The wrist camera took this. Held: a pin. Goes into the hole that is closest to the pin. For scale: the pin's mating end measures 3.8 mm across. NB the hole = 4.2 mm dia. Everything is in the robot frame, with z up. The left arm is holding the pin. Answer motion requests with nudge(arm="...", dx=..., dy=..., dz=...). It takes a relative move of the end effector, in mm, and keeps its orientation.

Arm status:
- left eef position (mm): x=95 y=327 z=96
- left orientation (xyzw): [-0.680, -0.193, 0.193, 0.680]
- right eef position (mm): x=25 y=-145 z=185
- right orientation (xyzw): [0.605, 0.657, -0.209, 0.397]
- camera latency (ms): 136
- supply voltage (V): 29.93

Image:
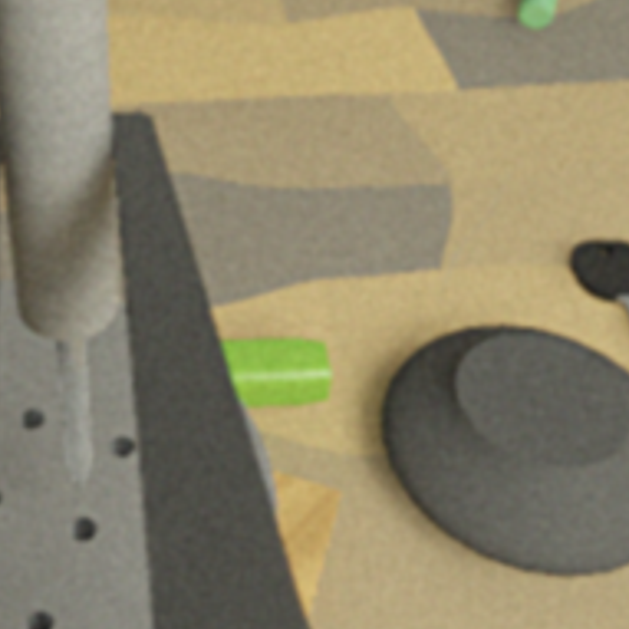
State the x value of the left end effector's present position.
95

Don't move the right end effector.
nudge(arm="right", dx=0, dy=0, dz=0)

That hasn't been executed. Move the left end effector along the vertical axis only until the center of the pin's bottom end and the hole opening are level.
nudge(arm="left", dx=0, dy=0, dz=-10)

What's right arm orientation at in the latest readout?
[0.605, 0.657, -0.209, 0.397]
